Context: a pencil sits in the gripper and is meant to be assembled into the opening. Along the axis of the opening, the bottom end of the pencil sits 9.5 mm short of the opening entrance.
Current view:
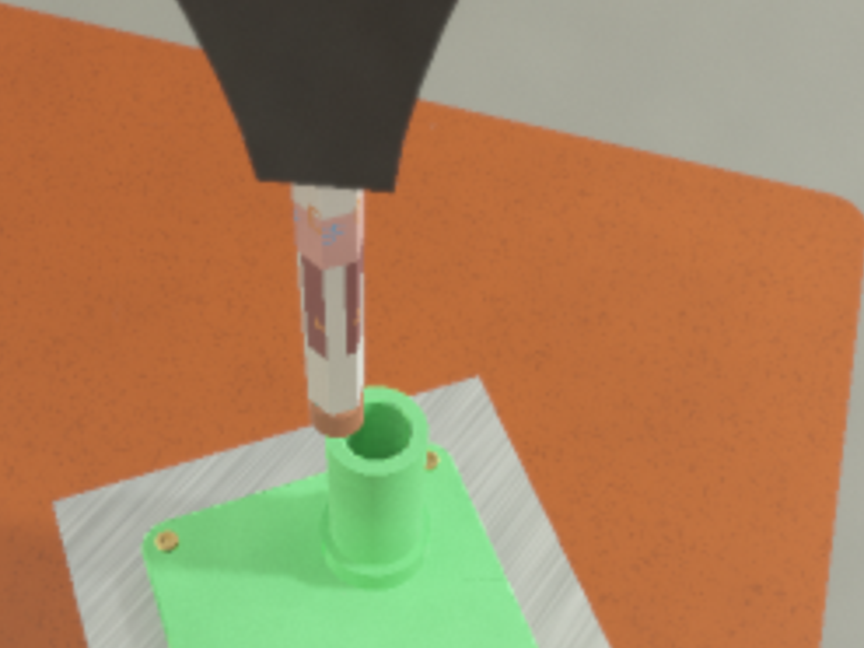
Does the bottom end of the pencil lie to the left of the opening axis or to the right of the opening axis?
Left
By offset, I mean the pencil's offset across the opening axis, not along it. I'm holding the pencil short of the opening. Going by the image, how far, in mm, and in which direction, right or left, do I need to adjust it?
6.6 mm, right
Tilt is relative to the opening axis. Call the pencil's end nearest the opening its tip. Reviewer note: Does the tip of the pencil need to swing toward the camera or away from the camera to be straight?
The tip needs to swing 5° toward the camera.
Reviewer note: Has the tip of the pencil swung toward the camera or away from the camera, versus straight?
The tip has swung 5° away from the camera.
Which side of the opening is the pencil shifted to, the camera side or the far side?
The camera side, 3.3 mm.
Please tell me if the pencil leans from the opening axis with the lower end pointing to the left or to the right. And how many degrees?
0°
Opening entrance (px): (376, 430)
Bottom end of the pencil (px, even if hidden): (336, 416)
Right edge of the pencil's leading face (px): (358, 416)
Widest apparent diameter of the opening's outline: 68 px
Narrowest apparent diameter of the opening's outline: 57 px
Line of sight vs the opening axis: 32°
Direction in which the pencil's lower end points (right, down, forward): [-0.05, 0.44, 0.89]
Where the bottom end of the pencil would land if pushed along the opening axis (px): (338, 446)
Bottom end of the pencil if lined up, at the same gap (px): (376, 399)
